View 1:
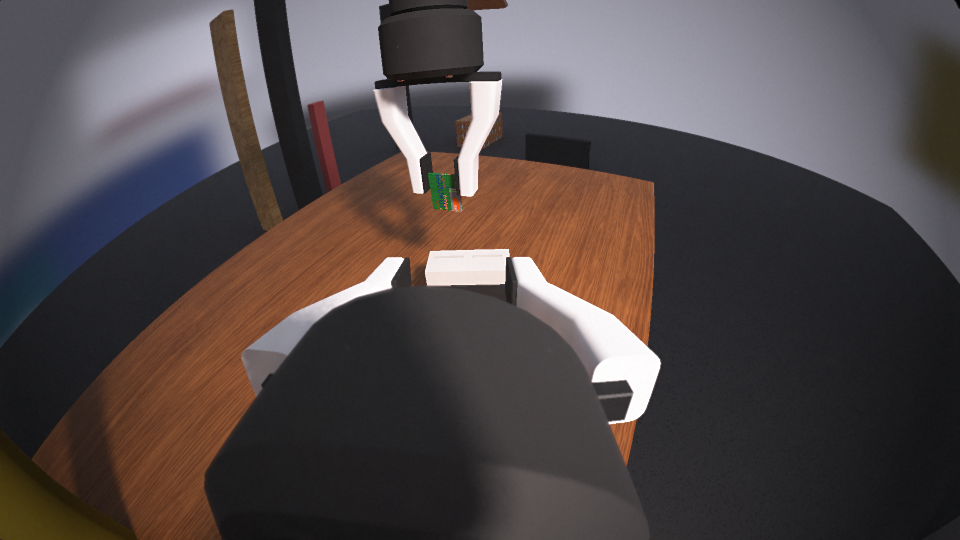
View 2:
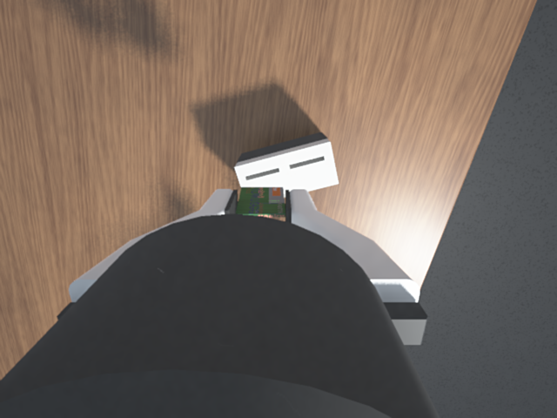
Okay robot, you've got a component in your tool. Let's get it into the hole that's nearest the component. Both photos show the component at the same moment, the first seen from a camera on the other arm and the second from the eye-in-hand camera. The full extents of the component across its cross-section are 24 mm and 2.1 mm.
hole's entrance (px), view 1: [448, 256]
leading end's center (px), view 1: [447, 209]
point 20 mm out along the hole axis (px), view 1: [446, 236]
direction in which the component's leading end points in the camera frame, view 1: [0.06, 0.71, 0.70]
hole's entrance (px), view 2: [262, 174]
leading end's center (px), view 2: [262, 188]
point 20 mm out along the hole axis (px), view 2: [260, 182]
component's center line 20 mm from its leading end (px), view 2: [261, 204]
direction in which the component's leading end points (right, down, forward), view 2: [-0.02, -0.47, 0.88]
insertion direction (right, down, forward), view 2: [0.00, -0.37, 0.93]
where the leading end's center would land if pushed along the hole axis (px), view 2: [265, 169]
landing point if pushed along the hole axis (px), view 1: [452, 255]

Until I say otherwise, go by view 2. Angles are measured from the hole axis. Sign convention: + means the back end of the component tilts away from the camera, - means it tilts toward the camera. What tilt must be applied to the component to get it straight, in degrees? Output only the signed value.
-6

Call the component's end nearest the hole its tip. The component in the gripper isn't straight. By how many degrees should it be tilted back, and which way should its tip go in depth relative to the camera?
6°, tip away from the camera

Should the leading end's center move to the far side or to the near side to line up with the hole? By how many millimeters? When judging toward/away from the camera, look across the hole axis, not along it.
4 mm to the far side

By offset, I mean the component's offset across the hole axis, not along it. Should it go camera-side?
No.

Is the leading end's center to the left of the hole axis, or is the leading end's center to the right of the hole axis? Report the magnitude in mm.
2 mm right

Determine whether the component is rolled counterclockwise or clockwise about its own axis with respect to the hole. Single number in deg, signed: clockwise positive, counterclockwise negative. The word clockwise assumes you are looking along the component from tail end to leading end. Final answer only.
15

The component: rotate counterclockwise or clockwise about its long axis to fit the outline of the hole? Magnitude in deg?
15° counterclockwise

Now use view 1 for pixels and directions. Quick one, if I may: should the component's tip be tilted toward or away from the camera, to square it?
Toward

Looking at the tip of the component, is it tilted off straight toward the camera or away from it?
Away
